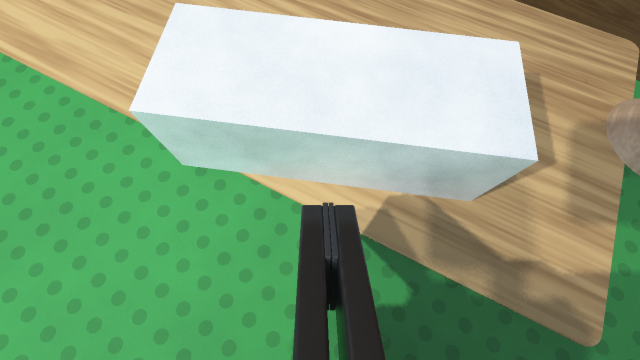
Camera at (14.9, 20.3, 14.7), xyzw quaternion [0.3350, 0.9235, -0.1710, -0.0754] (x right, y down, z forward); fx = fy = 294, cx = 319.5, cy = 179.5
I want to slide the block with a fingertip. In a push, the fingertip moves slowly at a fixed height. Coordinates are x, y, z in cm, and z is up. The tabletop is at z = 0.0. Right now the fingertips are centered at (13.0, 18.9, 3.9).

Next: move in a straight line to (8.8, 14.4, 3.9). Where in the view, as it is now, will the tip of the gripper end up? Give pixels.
(333, 92)

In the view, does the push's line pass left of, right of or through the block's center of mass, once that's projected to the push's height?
Through it

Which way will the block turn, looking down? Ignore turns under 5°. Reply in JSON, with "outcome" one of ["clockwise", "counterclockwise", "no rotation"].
{"outcome": "no rotation"}
